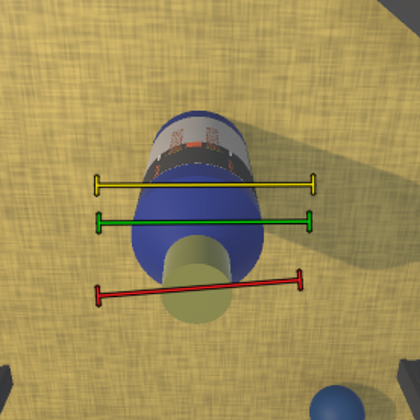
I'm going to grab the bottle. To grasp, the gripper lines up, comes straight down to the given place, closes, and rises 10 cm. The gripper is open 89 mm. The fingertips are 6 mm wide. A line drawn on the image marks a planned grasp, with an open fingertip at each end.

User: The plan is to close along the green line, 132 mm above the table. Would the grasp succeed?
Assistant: No.
